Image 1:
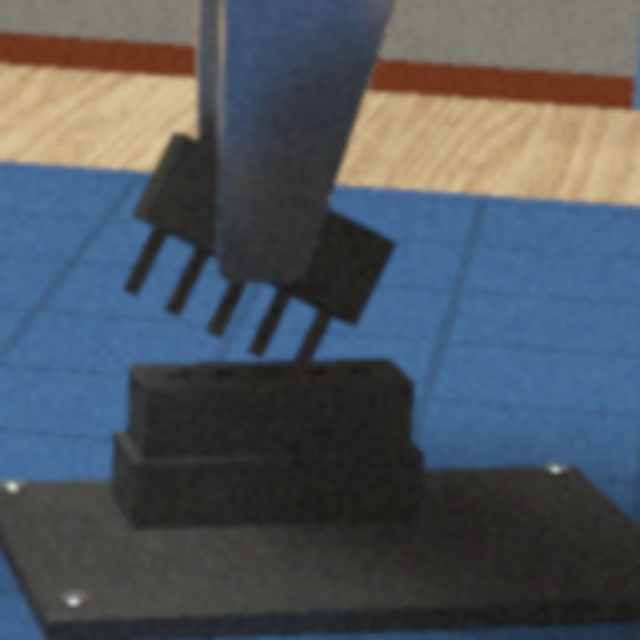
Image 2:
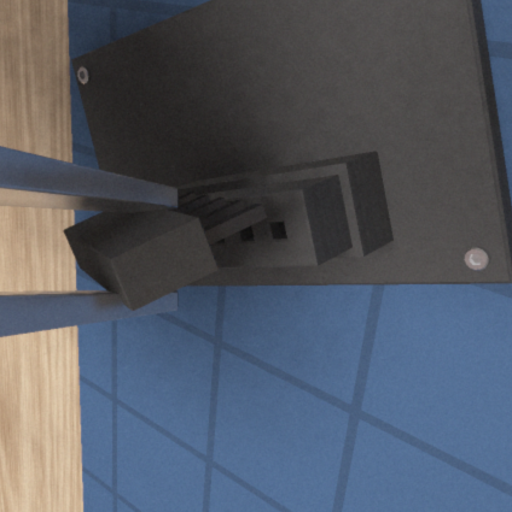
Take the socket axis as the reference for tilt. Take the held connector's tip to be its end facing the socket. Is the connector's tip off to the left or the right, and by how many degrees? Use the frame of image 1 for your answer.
The left, 24°
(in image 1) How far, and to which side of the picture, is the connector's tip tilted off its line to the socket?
24° to the left
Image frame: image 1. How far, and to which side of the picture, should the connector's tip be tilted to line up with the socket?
24° to the right
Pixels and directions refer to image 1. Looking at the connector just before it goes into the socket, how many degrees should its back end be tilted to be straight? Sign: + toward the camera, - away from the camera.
+17°
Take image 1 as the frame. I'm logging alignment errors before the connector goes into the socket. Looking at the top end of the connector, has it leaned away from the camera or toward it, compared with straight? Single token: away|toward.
away
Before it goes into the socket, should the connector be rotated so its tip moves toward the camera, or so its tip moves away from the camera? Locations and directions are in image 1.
It should be rotated so its tip moves away from the camera.
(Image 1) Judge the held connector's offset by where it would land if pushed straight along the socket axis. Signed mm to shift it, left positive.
-10.2 mm
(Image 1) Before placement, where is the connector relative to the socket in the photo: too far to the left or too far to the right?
It's too far to the left.
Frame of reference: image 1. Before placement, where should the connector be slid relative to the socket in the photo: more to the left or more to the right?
It should be slid more to the right.
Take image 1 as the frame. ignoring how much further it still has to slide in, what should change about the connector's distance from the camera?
make it farther
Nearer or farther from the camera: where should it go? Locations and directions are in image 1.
farther
